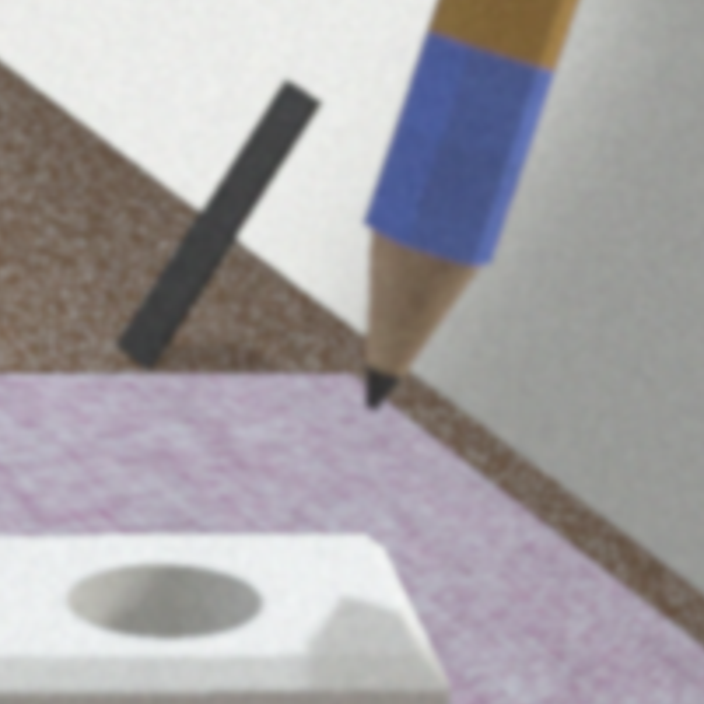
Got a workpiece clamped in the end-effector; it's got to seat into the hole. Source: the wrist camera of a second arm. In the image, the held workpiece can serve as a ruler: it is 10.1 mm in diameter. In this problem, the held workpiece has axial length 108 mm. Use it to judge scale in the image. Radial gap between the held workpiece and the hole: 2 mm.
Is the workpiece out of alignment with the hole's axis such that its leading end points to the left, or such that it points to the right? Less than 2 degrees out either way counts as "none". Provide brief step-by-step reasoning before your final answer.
Leading end at (371, 408)
30 mm back along its center line: (500, 21)
If it were straight, that would be at (382, 3)
The difference has a component of 120.3 px to the right
At about 13.97 px/mm, that's 120.3 / 13.97 = 8.6 mm
Its tail end leans asin(8.6 / 30) = 17° that way, so its leading end points to the left
So: Left
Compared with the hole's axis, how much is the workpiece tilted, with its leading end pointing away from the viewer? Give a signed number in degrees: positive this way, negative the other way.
-3
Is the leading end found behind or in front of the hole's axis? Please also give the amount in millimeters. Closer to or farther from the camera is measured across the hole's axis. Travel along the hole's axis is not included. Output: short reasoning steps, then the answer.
Leading end at (371, 408), hole at (164, 599)
Gap along the axis ≈ 11.7 mm
Pushed straight in, it lands at (367, 561)
Its miss has a component of 46.5 px away from the viewer
Scale that way ≈ 5.19 px/mm
Offset = 46.5 / 5.19 = 9.0 mm
So: Behind, 9.0 mm
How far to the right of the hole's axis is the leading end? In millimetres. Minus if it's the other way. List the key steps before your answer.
Leading end at (371, 408), hole at (164, 599)
Gap along the axis ≈ 11.7 mm
Pushed straight in, it lands at (367, 561)
Its miss has a component of 201.9 px to the right
Scale that way ≈ 13.87 px/mm
Offset = 201.9 / 13.87 = 14.6 mm
So: 14.6
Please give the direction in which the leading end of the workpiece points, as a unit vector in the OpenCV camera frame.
[-0.30, 0.95, 0.08]
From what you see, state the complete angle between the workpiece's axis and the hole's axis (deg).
17 degrees
